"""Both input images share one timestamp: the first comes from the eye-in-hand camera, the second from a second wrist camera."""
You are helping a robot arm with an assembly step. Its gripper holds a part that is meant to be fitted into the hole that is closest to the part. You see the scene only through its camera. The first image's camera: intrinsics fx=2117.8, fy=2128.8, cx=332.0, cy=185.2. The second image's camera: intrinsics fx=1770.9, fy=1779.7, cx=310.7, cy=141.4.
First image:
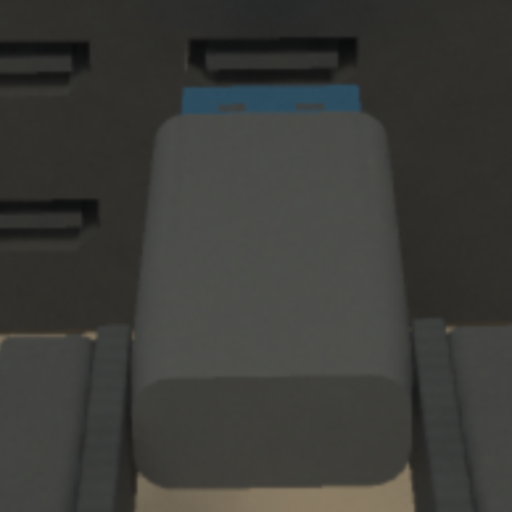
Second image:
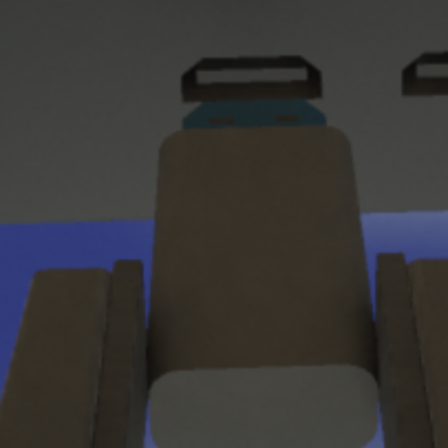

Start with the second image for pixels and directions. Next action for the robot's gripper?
It's lined up and straight, so guide it straight in.
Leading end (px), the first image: (271, 110)
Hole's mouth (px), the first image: (272, 65)
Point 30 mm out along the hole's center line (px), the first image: (273, 234)
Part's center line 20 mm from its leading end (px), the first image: (271, 227)
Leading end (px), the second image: (254, 119)
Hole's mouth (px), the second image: (251, 79)
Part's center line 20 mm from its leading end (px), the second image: (257, 225)
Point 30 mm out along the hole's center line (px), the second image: (256, 231)
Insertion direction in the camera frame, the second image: [-0.04, -0.47, 0.88]
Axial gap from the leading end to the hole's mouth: 9.0 mm
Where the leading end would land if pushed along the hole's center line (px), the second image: (253, 78)
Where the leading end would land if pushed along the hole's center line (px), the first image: (271, 65)

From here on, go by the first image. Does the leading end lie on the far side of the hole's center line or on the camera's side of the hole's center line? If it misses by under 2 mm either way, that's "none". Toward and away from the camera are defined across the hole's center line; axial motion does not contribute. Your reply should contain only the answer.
none
